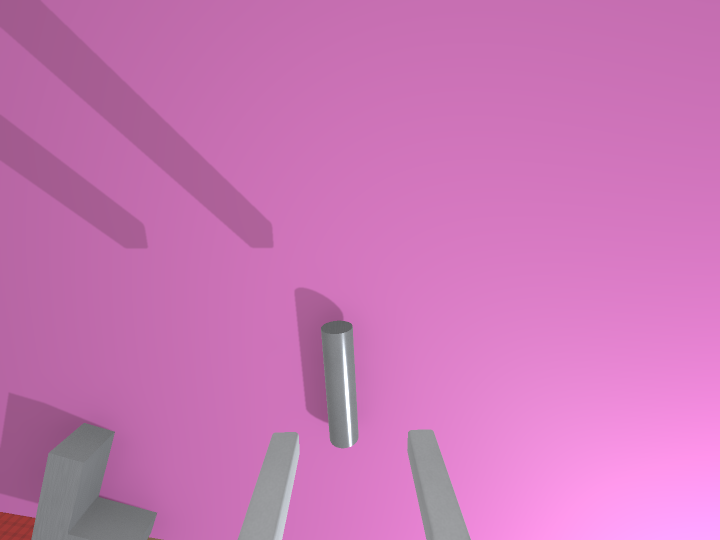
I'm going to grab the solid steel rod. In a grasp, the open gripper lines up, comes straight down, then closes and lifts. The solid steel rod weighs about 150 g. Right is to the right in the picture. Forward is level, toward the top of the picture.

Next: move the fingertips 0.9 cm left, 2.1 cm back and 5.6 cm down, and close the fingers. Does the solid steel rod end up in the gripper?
Yes

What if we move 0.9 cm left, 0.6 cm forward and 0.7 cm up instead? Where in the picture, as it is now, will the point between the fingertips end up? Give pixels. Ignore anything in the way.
[331, 444]

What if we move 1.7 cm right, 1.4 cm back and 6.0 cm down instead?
[379, 385]

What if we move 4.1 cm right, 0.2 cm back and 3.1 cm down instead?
[430, 397]

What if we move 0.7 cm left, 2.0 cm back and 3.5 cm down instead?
[340, 422]

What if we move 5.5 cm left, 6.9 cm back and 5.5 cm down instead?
[269, 466]

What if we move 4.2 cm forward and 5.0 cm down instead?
[352, 306]

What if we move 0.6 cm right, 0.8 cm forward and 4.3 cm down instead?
[364, 370]
